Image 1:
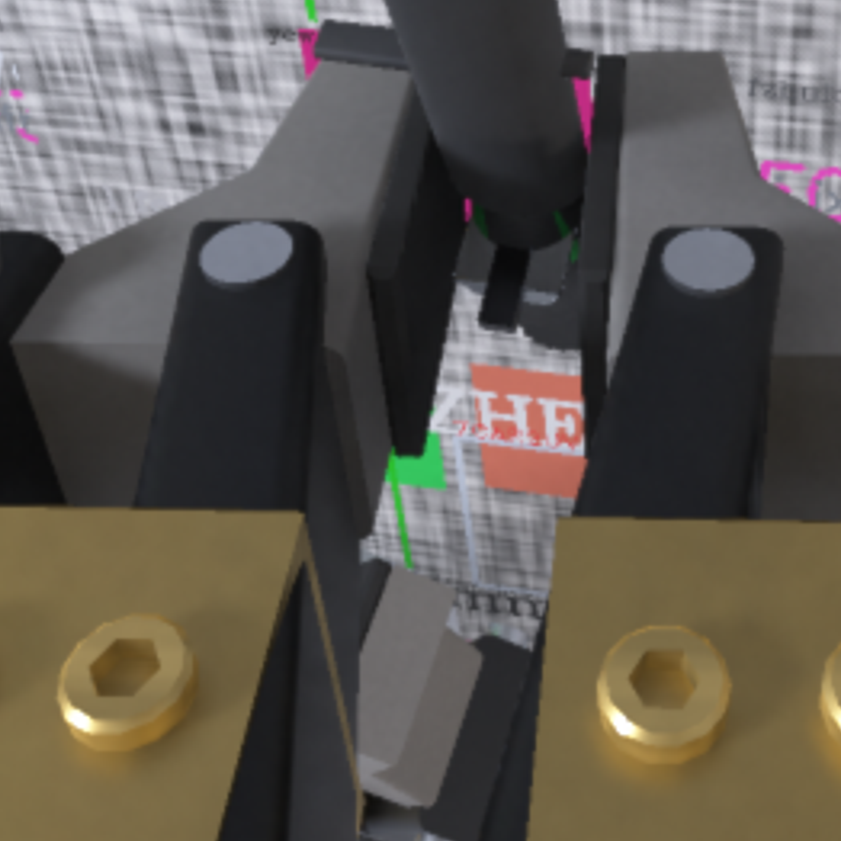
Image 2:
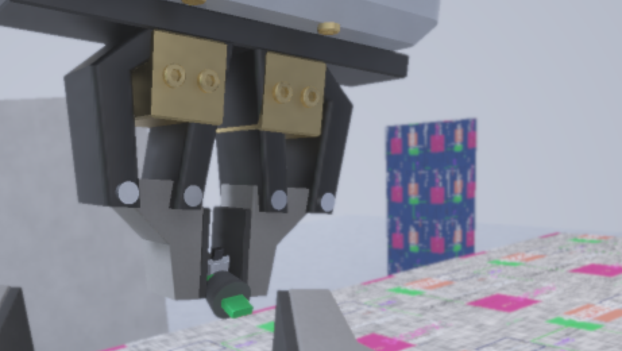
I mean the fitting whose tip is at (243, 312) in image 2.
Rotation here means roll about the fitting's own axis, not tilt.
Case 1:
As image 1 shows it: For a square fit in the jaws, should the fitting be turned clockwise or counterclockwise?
Counterclockwise
